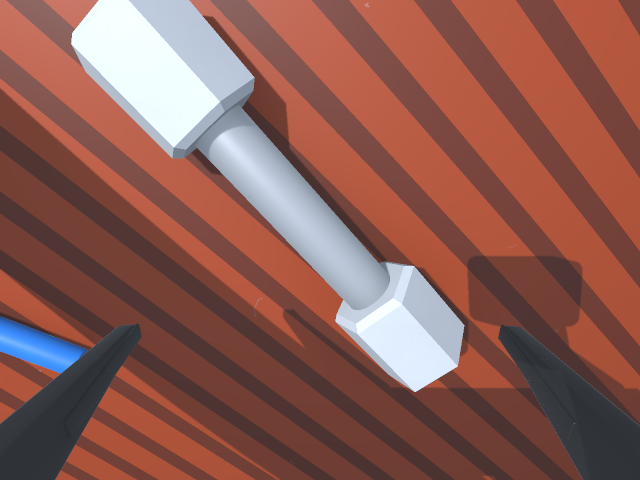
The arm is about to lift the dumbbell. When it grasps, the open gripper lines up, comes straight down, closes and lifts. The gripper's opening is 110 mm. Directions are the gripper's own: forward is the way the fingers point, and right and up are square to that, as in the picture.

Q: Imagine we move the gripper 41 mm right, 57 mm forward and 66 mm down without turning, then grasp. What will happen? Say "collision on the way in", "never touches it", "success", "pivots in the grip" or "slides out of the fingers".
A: slides out of the fingers
